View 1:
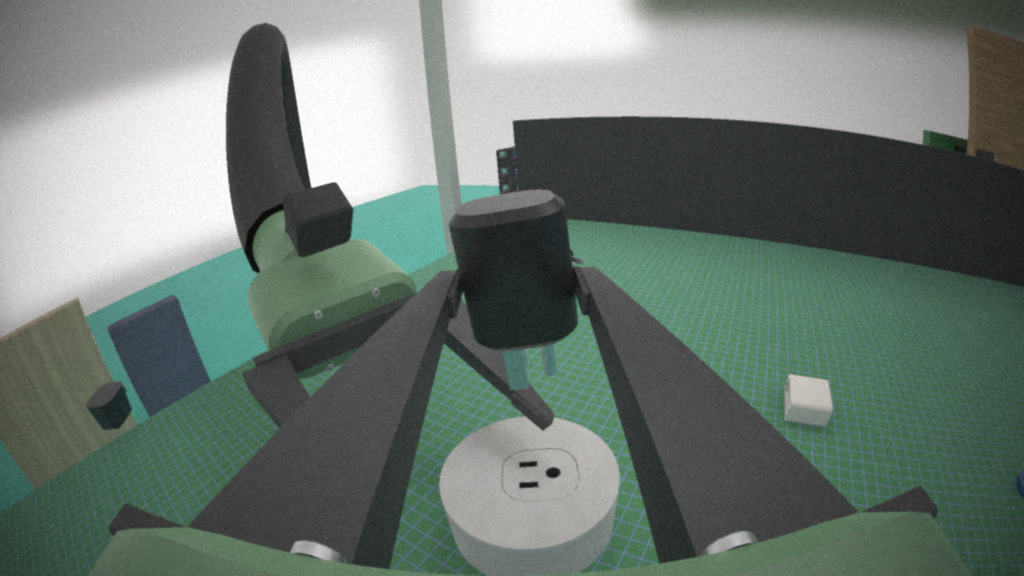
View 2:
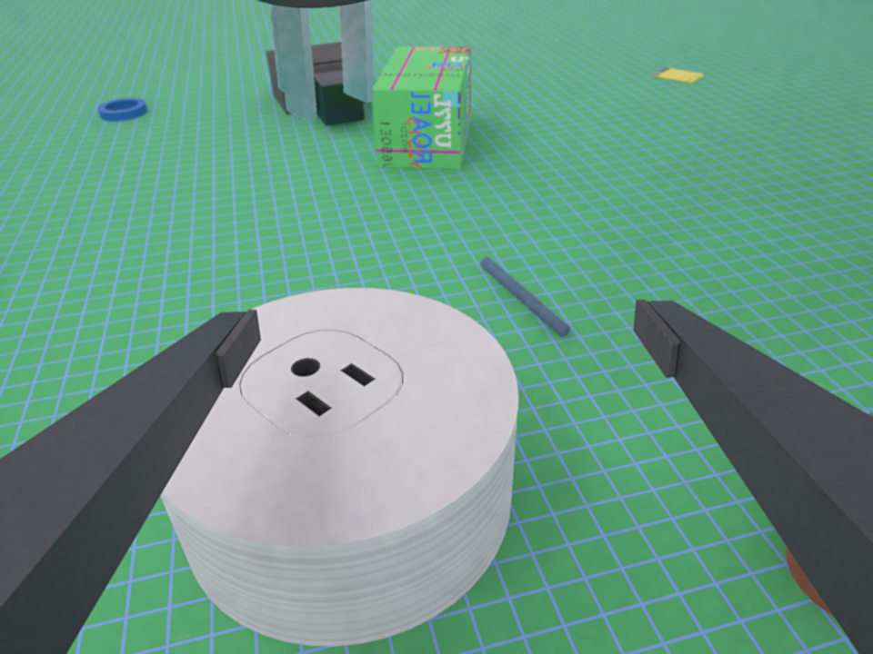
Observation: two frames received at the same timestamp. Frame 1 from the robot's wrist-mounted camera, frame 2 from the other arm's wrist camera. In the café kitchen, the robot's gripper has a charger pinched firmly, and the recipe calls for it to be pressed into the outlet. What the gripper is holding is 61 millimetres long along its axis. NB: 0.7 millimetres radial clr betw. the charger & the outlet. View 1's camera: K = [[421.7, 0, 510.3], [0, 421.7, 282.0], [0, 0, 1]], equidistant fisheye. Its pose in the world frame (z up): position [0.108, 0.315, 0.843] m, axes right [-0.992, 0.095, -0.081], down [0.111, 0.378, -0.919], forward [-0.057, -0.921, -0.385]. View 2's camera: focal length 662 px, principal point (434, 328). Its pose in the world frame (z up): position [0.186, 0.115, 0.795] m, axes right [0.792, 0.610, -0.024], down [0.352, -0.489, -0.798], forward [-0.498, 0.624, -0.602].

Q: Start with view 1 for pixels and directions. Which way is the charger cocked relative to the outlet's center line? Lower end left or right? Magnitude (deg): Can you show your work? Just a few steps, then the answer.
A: Lower end at (534, 375)
50 mm back along its center line: (511, 238)
If it were straight, that would be at (524, 236)
The difference has a component of 13.5 px left
At about 3.36 px/mm, that's 13.5 / 3.36 = 4.0 mm
Its upper end leans asin(4.0 / 50) = 5° that way, so its lower end points right
Final answer: right, 5 degrees

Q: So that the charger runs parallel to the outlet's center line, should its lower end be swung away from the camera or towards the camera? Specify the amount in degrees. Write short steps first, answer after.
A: If it were straight, the charger would be seen about 54° from end-on
It's seen about 54° from end-on
Its upper end leans 54 - 54 = 0°
Final answer: 0 degrees

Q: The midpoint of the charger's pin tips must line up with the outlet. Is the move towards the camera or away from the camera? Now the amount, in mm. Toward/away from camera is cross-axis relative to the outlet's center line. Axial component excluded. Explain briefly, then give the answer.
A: View 1: lower end at (534, 375), outlet at (540, 473)
View 2: lower end at (312, 98), outlet at (321, 378)
Let g be the gap along the axis, d the offset away from view 1's camera, and s the offset to the right in view 1
s ≈ 0.1 mm
In view 1 it looks 34.2 mm out along the axis: 0.66 g + 0.75 d = 34.2
In view 2 it looks 49.2 mm out along the axis: 0.76 g - 0.35 d + 0.55 s = 49.2
Solving: g = 61.0 mm, d = -8.0 mm
Final answer: away, 8.0 mm
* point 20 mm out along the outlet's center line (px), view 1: (538, 442)
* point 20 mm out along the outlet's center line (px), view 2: (309, 306)
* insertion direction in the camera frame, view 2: [0.02, 0.80, 0.60]
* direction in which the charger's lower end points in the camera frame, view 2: [-0.04, 0.77, 0.64]
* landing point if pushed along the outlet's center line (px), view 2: (347, 361)
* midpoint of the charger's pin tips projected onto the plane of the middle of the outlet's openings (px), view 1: (541, 486)
